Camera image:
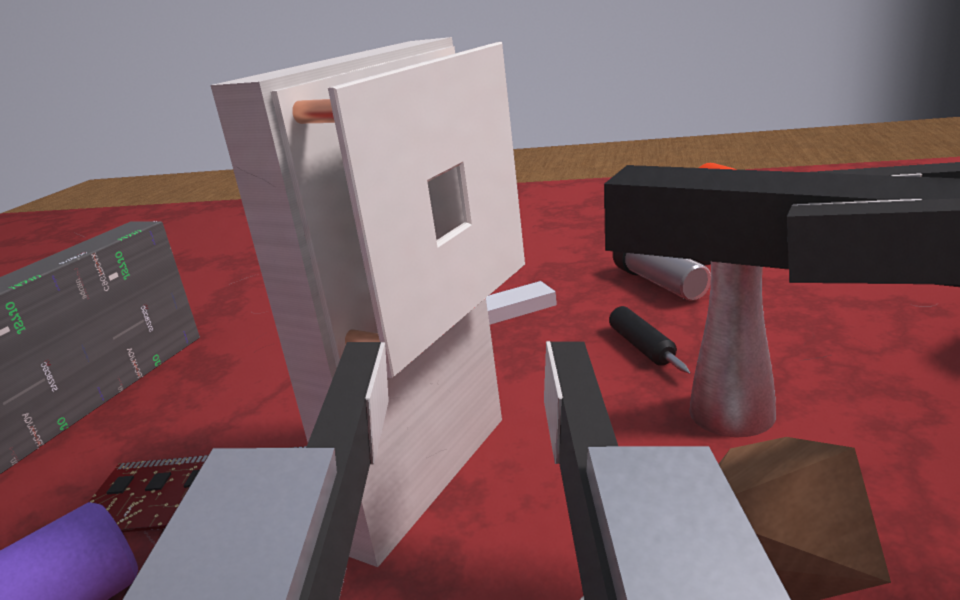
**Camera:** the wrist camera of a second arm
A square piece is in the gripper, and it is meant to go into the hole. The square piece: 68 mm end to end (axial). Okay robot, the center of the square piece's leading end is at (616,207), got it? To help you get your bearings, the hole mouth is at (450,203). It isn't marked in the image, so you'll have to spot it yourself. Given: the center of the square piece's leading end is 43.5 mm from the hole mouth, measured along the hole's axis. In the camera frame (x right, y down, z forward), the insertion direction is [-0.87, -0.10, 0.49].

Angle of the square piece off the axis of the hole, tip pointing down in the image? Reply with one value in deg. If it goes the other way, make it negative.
-2
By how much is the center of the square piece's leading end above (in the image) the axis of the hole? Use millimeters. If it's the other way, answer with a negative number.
0.8
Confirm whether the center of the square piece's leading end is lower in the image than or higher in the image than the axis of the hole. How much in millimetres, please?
Higher, 0.8 mm
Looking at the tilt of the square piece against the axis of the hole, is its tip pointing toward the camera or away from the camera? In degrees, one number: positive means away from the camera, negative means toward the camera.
0
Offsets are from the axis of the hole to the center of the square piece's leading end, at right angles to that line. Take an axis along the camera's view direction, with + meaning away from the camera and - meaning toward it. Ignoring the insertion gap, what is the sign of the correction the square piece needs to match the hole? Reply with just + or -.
-
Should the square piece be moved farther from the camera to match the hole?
No
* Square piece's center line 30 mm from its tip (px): (752,216)
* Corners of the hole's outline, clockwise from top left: (429,182), (462,165), (470,222), (438,243)
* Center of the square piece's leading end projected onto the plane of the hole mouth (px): (457,200)
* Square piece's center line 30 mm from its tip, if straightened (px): (752,212)
